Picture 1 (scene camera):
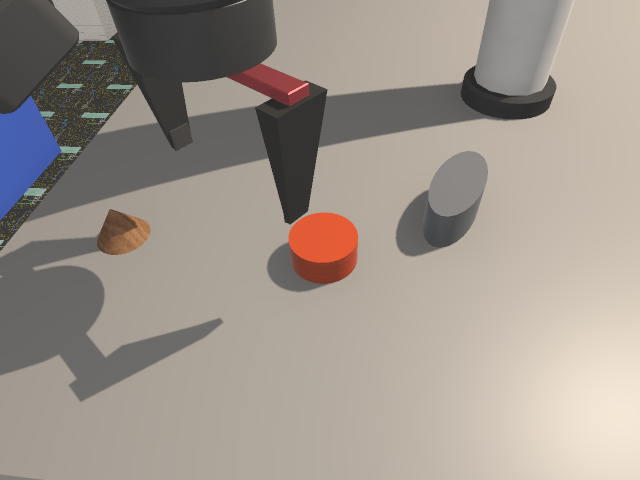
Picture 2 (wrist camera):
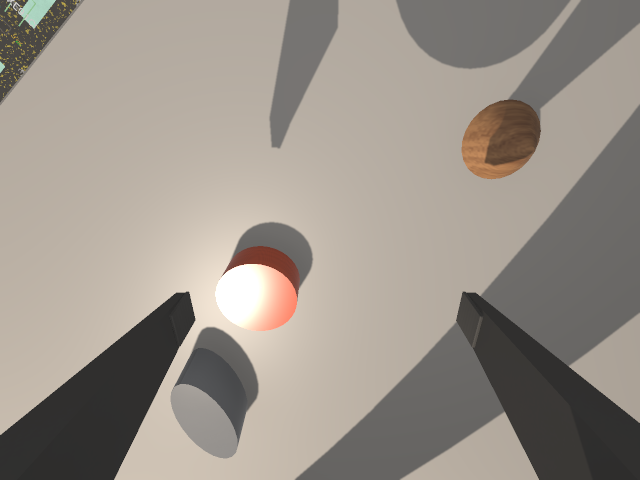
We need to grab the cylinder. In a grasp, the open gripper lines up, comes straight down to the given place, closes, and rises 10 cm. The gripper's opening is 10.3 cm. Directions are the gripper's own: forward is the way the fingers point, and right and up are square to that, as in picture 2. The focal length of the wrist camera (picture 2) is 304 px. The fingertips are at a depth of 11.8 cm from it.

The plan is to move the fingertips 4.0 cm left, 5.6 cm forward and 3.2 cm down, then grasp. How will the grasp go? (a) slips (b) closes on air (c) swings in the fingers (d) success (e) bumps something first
d

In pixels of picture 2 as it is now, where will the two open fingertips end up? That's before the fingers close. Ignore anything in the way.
(172, 290) and (343, 290)

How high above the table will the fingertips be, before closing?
1.6 cm
